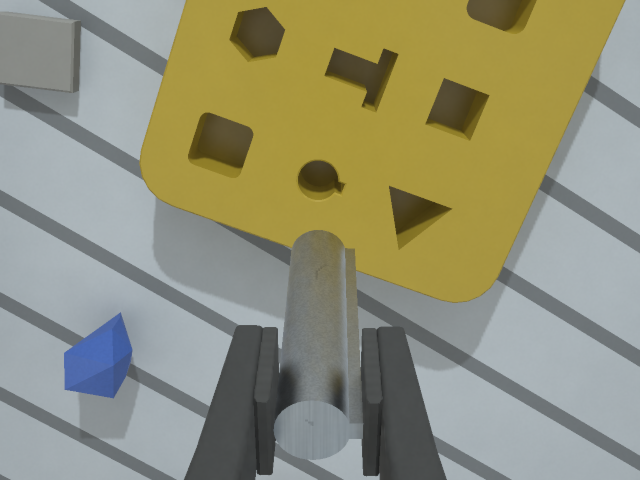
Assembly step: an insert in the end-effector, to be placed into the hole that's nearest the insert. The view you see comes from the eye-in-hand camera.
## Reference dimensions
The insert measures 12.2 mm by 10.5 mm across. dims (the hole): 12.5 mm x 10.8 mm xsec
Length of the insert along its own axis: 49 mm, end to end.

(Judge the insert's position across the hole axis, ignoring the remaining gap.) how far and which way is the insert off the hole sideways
1.3 mm right
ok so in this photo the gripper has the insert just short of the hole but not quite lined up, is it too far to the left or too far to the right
too far to the right
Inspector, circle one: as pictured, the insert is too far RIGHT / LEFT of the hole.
Right
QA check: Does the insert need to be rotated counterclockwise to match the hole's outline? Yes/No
No
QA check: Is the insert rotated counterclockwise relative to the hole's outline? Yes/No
Yes
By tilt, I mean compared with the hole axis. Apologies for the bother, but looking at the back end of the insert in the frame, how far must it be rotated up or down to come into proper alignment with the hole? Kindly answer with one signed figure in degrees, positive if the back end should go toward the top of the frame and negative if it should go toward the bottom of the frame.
+11°
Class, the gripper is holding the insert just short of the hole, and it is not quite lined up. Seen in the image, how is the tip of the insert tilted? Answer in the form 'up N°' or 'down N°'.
up 11°
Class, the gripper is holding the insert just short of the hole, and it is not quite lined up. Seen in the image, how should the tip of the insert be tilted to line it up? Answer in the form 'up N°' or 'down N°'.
down 11°
